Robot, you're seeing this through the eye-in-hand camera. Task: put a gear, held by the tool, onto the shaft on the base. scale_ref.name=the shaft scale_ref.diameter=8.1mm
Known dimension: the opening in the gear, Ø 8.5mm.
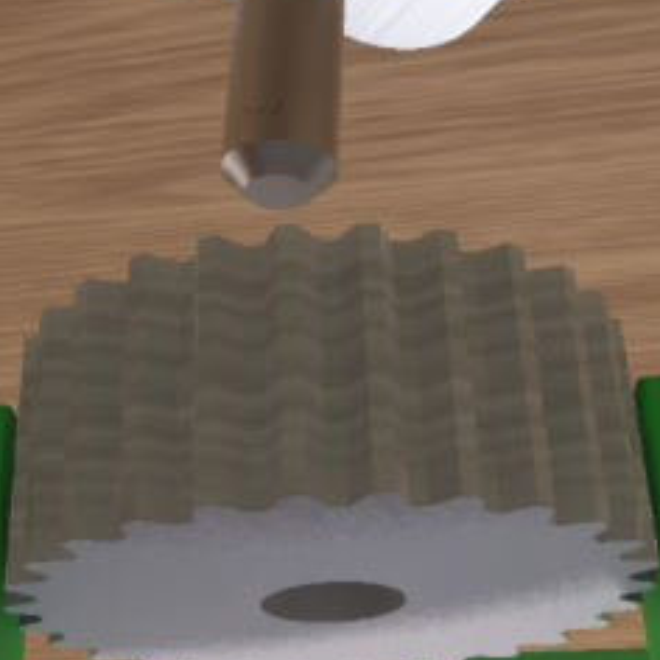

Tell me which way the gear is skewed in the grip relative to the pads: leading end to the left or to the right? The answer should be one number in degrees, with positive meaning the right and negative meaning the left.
0
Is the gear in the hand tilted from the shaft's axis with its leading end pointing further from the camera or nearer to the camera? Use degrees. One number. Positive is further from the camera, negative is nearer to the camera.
0
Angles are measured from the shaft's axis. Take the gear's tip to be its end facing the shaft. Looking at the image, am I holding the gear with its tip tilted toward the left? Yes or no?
Yes
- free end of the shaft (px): (278, 192)
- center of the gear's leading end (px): (324, 368)
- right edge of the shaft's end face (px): (312, 194)
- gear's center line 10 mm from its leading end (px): (330, 523)
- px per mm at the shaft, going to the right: 14.7
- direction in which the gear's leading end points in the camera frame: [-0.04, -0.84, 0.54]
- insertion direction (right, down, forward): [0.04, -0.84, 0.54]
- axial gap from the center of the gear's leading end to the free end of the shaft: 12.8 mm
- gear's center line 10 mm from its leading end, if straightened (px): (317, 523)
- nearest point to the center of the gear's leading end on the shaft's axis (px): (267, 365)
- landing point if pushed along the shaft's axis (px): (331, 195)
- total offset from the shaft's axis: 3.6 mm
